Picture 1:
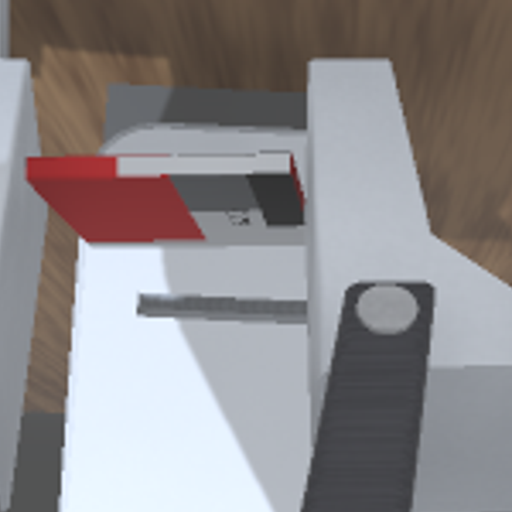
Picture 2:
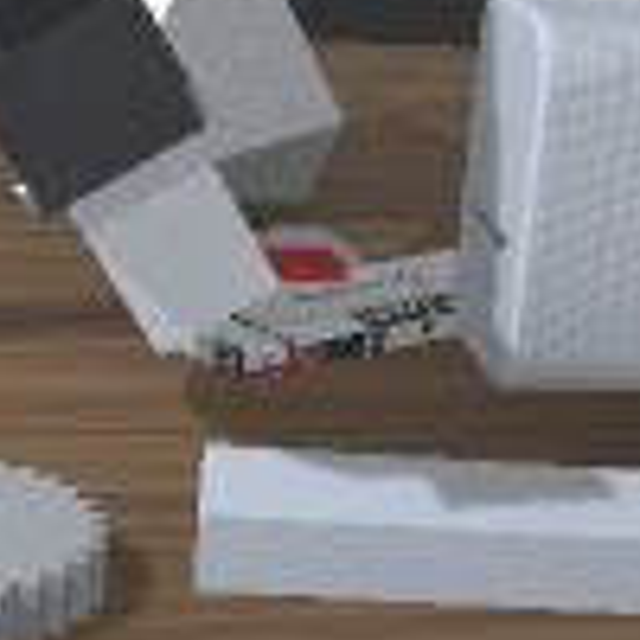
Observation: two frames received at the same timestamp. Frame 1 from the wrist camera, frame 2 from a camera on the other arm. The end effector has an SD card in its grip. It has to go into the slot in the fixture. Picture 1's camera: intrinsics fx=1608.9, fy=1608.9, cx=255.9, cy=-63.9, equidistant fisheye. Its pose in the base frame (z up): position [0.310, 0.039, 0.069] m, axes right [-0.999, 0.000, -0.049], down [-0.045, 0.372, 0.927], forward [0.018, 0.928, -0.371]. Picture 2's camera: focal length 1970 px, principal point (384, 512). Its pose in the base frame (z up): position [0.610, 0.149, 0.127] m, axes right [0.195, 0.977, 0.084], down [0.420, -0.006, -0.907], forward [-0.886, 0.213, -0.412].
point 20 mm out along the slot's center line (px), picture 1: (237, 282)
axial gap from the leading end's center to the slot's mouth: 23.3 mm
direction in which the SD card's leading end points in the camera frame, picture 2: [0.96, -0.05, 0.29]
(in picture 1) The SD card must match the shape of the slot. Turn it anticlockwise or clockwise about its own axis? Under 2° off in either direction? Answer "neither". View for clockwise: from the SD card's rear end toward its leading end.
clockwise
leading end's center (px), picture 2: (348, 253)
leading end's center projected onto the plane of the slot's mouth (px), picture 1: (207, 274)
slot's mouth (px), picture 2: (487, 224)
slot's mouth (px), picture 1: (239, 309)
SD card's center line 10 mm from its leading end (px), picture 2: (286, 254)
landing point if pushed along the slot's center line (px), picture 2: (491, 256)
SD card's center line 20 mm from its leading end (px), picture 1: (175, 196)
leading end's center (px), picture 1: (201, 237)
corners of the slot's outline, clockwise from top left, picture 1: (138, 292), (342, 302), (341, 326), (136, 316)
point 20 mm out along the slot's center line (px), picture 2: (366, 220)
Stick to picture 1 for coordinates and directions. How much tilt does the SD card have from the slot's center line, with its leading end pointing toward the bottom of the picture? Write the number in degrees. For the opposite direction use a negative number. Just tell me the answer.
0
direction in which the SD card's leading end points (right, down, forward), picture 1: [0.09, 0.38, 0.92]
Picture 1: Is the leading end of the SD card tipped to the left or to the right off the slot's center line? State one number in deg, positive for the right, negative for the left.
+5
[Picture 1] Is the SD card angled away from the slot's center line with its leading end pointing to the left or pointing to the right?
right
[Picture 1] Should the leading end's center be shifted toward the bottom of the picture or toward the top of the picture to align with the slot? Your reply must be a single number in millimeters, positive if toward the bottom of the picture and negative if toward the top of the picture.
+4.3
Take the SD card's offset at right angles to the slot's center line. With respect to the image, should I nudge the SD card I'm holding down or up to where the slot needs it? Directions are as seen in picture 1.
down
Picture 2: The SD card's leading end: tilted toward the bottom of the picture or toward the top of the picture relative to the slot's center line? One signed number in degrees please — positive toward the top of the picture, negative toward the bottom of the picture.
+2
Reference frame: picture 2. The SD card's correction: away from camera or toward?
Away from the camera.
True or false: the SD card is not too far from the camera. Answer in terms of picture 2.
True
